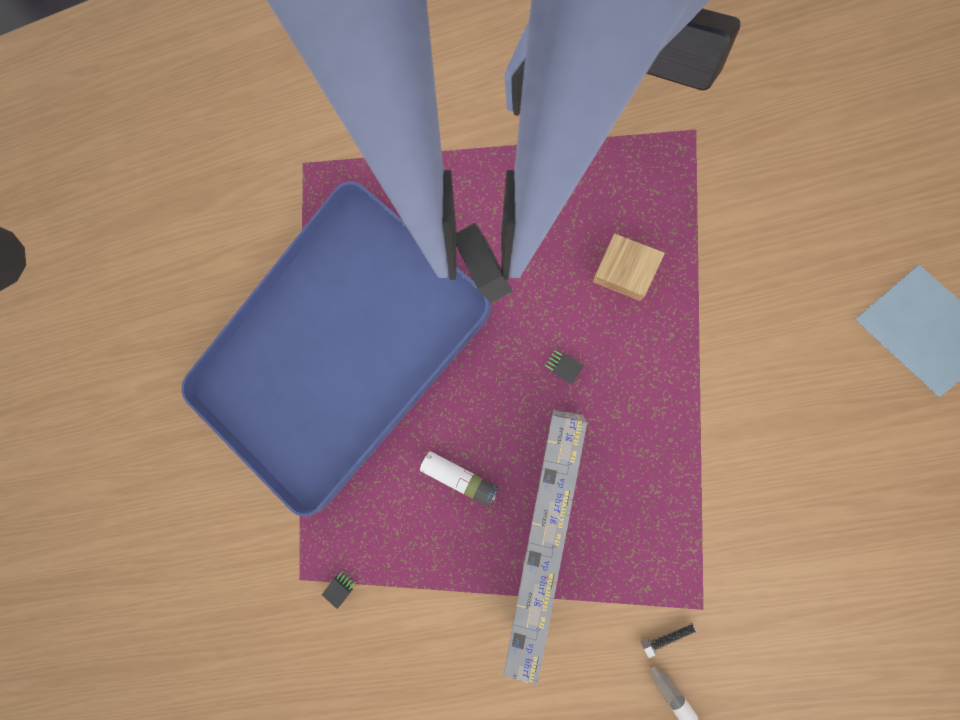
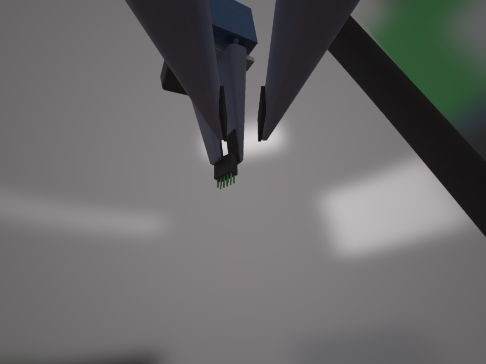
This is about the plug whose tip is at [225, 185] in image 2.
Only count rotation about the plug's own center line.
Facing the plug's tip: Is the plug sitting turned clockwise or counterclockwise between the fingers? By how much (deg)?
Clockwise, 25.9°
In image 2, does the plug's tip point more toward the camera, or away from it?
Toward
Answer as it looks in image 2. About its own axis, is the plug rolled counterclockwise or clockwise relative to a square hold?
Clockwise
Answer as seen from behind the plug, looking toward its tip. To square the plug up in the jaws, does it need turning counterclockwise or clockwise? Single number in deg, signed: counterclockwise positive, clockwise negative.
-25.9
